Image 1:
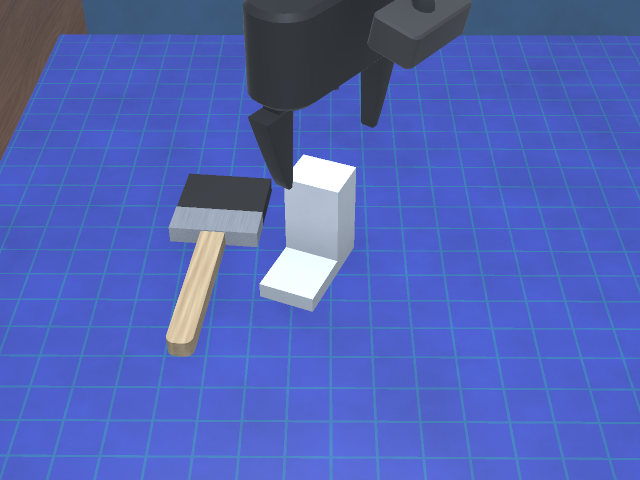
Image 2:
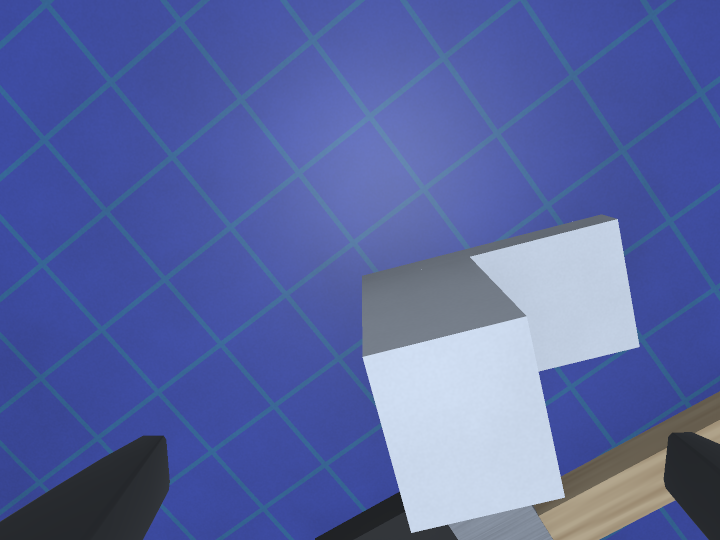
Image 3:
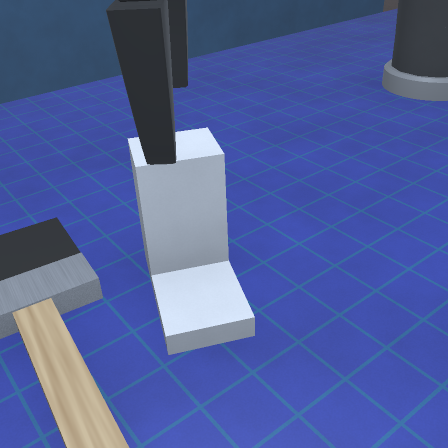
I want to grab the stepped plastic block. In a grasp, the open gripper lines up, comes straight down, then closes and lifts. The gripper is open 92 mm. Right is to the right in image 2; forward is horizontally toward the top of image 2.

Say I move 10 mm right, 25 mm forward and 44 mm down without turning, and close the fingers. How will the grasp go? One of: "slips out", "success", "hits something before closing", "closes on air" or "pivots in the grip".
slips out

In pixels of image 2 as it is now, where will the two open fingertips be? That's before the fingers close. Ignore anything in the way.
[259, 276] and [627, 274]

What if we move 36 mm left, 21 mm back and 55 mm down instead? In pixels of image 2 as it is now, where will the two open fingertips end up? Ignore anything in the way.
[108, 425] and [432, 424]
